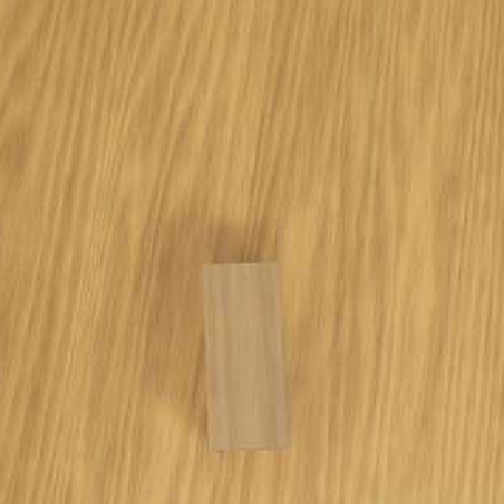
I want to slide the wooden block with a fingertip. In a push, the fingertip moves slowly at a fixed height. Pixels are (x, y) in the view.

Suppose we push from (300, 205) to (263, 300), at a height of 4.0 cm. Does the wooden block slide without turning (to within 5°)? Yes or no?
Yes
